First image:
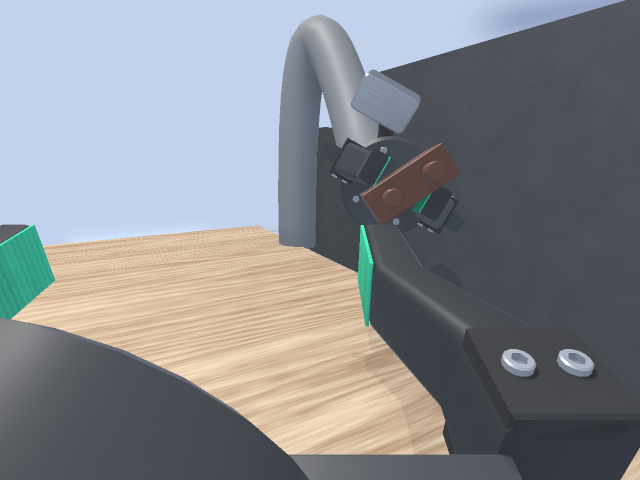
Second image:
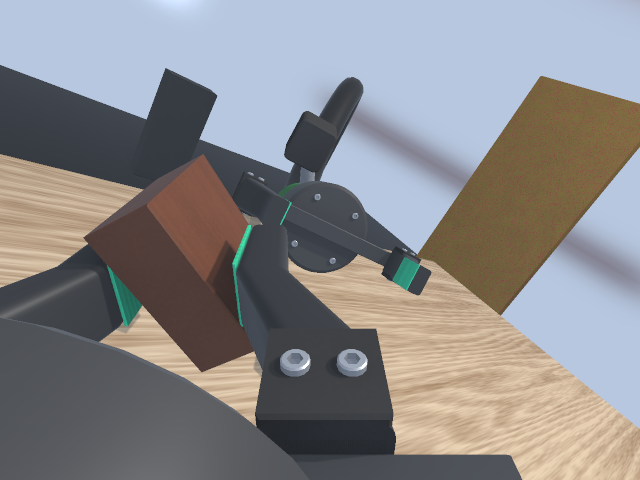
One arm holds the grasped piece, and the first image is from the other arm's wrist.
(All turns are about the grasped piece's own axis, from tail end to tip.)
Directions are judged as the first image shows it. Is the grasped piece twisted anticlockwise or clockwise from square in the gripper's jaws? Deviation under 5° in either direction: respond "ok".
clockwise
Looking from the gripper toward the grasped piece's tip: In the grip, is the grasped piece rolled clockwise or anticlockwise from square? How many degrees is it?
anticlockwise, 27°
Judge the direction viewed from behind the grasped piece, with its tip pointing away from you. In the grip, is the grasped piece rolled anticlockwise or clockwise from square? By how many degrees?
anticlockwise, 27°
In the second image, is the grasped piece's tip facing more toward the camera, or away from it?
away
